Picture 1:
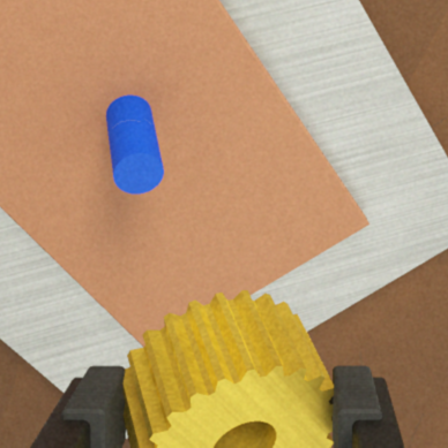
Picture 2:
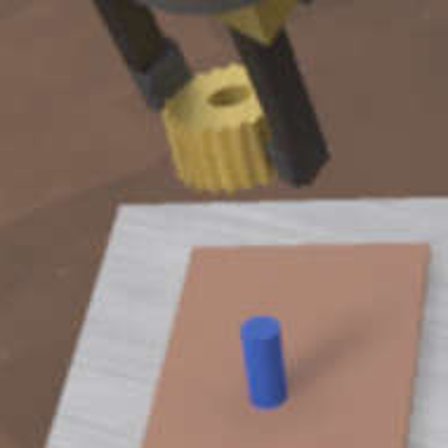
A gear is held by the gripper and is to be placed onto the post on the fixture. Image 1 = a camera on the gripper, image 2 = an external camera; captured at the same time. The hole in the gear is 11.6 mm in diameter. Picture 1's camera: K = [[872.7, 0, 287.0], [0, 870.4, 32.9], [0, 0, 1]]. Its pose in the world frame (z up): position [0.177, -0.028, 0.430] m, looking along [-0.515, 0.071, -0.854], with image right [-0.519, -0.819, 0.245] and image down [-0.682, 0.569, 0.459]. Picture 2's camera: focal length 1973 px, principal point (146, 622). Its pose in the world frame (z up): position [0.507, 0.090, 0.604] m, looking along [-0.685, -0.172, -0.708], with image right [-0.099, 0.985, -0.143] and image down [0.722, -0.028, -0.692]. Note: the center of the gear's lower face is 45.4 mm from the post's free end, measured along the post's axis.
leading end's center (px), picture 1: (214, 366)
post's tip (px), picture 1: (138, 173)
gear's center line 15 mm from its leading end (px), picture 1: (239, 433)
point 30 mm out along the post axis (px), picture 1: (154, 267)
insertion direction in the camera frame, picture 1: [-0.24, -0.46, 0.85]
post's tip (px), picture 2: (260, 328)
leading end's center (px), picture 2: (243, 156)
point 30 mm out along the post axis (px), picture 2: (248, 237)
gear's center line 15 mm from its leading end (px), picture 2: (231, 105)
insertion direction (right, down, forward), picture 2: [0.14, 0.69, 0.71]
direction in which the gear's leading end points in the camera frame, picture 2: [0.23, 0.73, 0.64]
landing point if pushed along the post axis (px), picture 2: (260, 296)
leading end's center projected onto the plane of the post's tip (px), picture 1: (179, 210)
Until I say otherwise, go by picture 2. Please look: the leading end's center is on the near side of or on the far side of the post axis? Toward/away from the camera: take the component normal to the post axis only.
far side
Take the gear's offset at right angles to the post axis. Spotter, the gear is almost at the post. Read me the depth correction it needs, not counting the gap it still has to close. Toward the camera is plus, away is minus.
+14.5 mm
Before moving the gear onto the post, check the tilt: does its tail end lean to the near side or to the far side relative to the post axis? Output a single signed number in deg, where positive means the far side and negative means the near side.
4
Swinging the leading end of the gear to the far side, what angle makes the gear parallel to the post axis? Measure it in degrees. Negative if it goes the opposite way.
4
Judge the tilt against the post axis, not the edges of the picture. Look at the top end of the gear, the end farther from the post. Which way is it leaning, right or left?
Left
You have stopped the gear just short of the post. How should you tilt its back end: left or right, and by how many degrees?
Right, 5°
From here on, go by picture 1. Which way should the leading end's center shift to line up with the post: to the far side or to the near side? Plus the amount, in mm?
near side, 12.6 mm
